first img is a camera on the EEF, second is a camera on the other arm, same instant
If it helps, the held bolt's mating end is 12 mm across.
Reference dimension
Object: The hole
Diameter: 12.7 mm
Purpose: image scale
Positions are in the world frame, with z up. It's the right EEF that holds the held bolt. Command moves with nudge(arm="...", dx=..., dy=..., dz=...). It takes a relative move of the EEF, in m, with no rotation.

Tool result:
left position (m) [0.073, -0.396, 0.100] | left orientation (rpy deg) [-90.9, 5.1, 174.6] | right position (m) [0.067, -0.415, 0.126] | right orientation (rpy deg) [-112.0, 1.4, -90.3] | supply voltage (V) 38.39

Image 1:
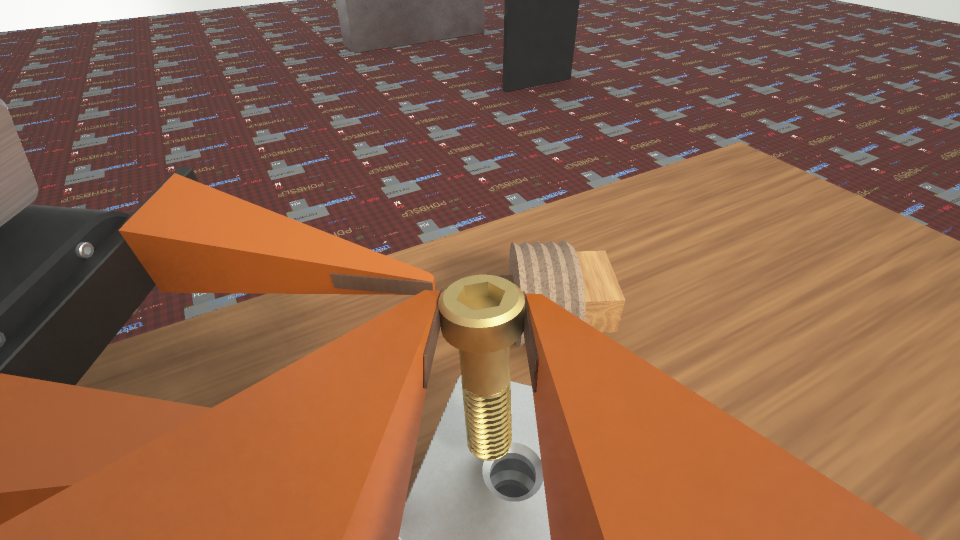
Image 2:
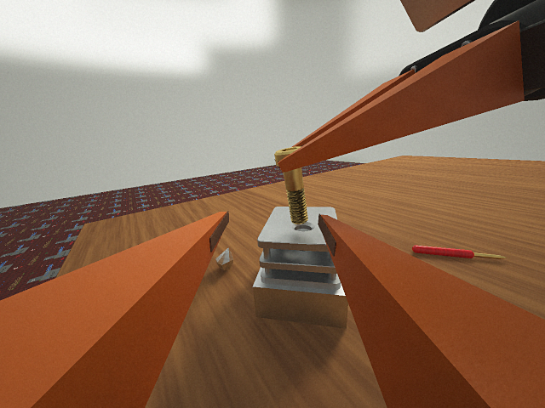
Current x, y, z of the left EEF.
[0.073, -0.396, 0.100]
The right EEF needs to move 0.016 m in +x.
nudge(arm="right", dx=0.016, dy=0.000, dz=0.000)
